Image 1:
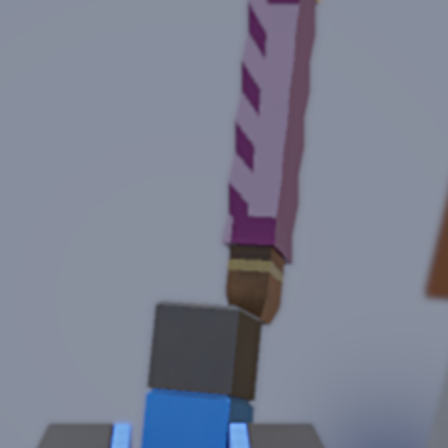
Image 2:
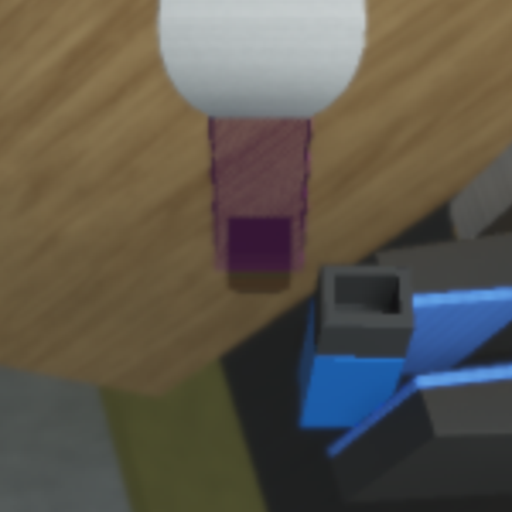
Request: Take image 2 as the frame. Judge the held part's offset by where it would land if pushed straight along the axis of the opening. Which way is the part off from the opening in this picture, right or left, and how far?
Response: Left, 11.5 mm

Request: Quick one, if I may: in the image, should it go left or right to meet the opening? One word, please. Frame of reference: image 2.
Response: right

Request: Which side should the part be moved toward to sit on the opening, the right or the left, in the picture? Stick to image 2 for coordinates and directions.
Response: right

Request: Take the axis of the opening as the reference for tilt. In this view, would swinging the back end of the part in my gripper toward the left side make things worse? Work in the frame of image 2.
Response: Yes

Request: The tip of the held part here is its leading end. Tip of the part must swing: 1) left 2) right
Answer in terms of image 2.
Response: 1
